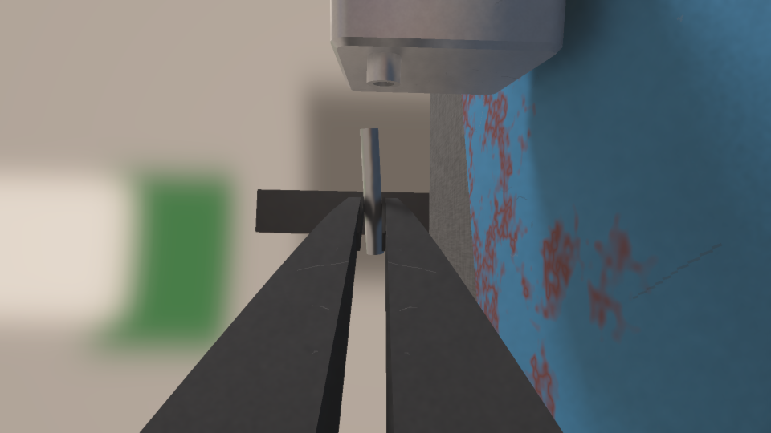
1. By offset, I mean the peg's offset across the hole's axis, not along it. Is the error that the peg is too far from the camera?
Yes
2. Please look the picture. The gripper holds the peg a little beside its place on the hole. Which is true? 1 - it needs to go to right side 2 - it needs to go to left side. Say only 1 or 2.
1
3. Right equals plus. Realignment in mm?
4.4 mm
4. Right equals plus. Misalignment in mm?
-4.4 mm
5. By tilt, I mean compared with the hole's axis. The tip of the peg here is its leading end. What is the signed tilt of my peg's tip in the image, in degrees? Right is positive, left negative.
-4°
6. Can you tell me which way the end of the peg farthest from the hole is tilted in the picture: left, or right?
Right
